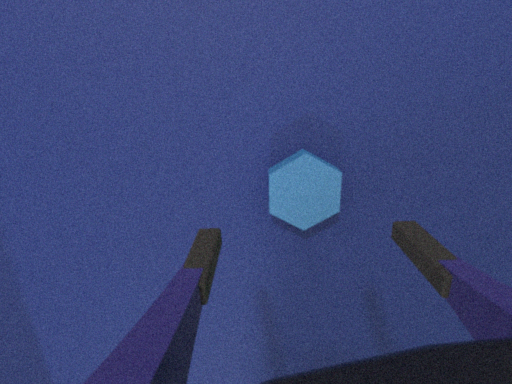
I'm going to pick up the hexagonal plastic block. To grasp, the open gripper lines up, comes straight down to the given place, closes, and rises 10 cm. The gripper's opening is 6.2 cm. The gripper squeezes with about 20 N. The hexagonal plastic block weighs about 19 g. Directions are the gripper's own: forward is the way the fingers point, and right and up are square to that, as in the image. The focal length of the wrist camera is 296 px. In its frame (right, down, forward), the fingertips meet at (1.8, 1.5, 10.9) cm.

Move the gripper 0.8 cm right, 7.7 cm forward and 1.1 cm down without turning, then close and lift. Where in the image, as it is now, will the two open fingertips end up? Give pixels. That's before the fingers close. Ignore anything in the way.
(250, 192) and (350, 187)

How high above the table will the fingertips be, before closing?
0.7 cm

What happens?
It's held firmly, and lifts cleanly.
